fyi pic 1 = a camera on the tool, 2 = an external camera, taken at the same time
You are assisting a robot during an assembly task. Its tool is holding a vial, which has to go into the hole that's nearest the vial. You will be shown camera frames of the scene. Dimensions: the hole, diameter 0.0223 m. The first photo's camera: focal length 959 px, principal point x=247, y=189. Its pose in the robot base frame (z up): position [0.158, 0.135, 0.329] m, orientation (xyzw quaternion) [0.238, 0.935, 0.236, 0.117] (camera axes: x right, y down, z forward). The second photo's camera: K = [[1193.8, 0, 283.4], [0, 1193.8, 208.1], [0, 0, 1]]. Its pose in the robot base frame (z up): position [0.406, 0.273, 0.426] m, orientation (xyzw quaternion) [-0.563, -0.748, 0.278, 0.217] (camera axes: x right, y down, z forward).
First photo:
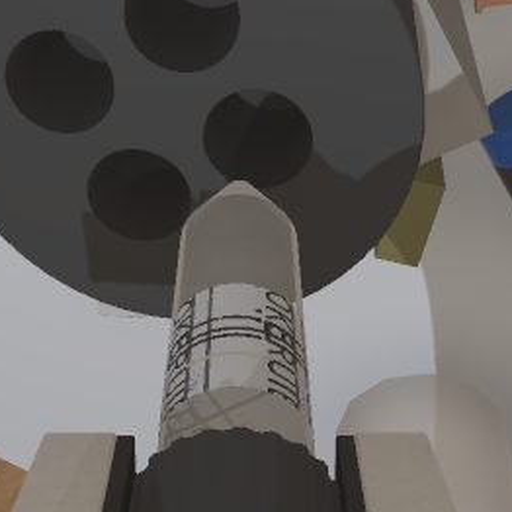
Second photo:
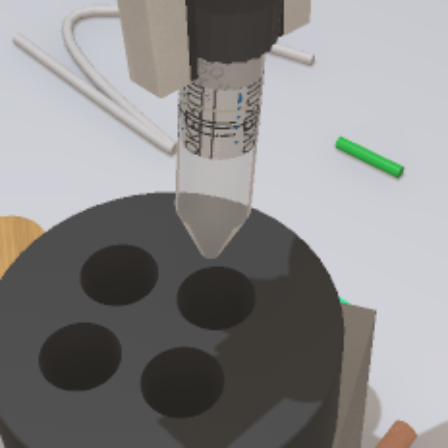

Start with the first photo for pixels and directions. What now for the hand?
Tilt the vial's tail end 6° left, pivoting on its tip. Shift the vial 1.2 mm right. Then push it straight in.
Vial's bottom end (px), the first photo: x=239, y=191
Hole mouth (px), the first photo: x=257, y=140
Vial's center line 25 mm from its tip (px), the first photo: x=238, y=271
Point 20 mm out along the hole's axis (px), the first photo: x=246, y=189
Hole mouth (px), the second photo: x=216, y=297
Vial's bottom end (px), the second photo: x=210, y=252
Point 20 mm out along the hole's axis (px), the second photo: x=214, y=252
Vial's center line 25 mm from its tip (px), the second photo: x=214, y=183
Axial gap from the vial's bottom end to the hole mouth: 21.0 mm
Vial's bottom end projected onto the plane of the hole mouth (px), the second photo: x=212, y=299
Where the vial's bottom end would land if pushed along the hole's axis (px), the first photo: x=251, y=139
